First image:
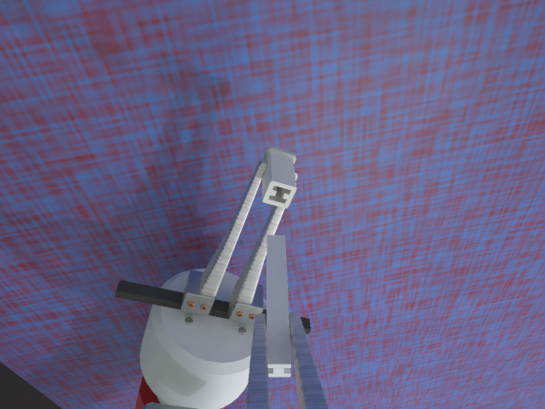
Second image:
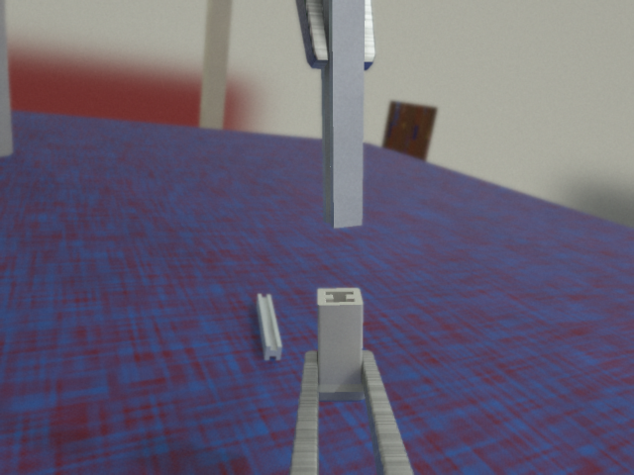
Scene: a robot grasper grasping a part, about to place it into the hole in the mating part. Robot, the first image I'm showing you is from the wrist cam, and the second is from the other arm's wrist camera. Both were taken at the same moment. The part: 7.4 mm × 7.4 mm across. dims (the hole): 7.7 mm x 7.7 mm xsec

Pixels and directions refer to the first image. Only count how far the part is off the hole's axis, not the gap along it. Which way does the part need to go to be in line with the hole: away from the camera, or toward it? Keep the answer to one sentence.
It needs to go toward the camera.
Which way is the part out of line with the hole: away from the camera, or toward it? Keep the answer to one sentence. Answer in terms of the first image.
It is out of line away from the camera.
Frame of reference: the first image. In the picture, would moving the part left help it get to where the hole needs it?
No
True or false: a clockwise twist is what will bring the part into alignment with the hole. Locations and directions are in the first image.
True
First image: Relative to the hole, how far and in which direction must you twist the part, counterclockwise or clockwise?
Twist it 19° clockwise.
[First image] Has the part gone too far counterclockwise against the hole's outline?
Yes
